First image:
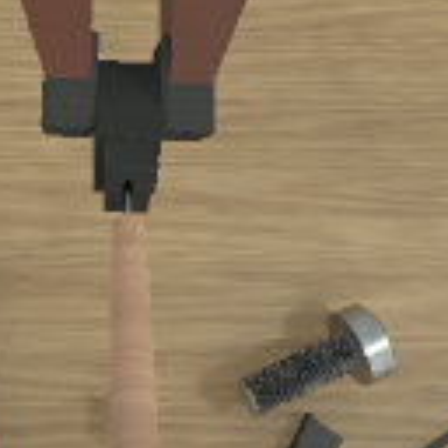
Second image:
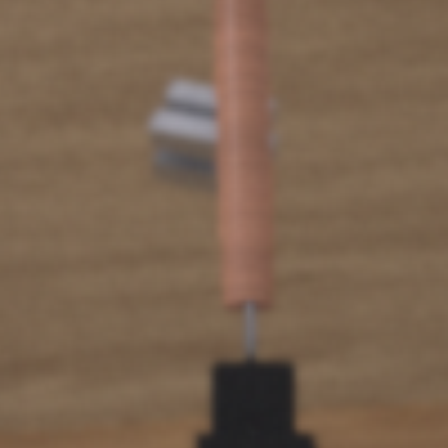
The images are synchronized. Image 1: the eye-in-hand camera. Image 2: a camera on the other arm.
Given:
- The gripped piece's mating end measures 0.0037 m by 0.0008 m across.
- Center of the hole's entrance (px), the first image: (128, 191)
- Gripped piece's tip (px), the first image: (127, 198)
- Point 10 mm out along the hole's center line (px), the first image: (129, 243)
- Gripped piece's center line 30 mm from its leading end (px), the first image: (132, 393)
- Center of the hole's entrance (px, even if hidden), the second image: (250, 362)
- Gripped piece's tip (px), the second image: (250, 359)
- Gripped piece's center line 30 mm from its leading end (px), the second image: (242, 61)
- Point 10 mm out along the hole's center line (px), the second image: (248, 249)
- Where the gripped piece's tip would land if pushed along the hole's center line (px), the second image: (250, 363)
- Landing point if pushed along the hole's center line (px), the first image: (127, 197)
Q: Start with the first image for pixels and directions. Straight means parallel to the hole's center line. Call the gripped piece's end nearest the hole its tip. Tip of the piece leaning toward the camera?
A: Yes
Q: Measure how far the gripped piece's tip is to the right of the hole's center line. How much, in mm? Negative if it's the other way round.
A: 0
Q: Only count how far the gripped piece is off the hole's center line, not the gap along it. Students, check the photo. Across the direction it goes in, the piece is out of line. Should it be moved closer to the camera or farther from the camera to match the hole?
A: Closer
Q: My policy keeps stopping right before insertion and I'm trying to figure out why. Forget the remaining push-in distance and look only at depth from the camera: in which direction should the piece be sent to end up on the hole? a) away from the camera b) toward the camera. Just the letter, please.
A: b
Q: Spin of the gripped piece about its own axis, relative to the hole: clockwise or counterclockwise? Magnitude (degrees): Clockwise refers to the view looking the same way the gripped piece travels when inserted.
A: Hard to tell from this view: probably between 16.0° clockwise and 32.0° counterclockwise. A closer look or another angle would help.
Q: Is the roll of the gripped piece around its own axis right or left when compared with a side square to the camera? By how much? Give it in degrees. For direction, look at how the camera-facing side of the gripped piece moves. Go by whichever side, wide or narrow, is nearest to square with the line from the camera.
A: Hard to tell from this view: somewhere between 15.0° left and 33.0° right. A closer look or another angle would help.
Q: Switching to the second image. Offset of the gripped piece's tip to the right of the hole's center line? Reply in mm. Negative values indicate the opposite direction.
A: 0
